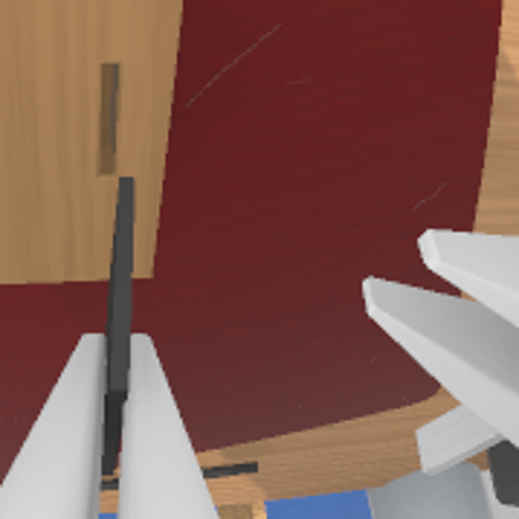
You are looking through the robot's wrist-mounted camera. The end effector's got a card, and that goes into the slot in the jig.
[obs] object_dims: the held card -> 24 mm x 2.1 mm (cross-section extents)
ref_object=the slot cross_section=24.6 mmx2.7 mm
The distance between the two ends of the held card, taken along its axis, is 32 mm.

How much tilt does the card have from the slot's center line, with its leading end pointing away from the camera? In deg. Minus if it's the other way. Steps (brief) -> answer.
Leading end at (120, 235)
30 mm back along its center line: (112, 423)
If it were straight, that would be at (141, 423)
The difference has a component of 2.2 px toward the camera
At about 3.59 px/mm, that's 2.2 / 3.59 = 0.6 mm
Its rear end leans asin(0.6 / 30) = 1° that way, so its leading end points away from the camera
=> 1
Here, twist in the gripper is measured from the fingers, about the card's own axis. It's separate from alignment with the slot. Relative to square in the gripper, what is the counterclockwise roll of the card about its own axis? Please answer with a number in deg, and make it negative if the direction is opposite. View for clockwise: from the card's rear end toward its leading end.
-6
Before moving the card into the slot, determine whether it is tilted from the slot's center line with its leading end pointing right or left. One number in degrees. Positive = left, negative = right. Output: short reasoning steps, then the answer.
Leading end at (120, 235)
30 mm back along its center line: (112, 423)
If it were straight, that would be at (141, 423)
The difference has a component of 28.2 px left
At about 8.27 px/mm, that's 28.2 / 8.27 = 3.4 mm
Its rear end leans asin(3.4 / 30) = 7° that way, so its leading end points right
=> -7
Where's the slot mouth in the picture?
(108, 125)
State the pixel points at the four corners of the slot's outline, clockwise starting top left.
(102, 66), (119, 65), (114, 177), (99, 177)
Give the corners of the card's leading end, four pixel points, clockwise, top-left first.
(119, 175), (135, 176), (121, 286), (108, 285)
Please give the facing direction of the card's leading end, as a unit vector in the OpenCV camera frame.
[0.03, -0.78, 0.62]
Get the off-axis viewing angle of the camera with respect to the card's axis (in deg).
49°
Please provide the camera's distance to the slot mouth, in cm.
12.4 cm
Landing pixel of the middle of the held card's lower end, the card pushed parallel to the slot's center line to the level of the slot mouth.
(108, 124)
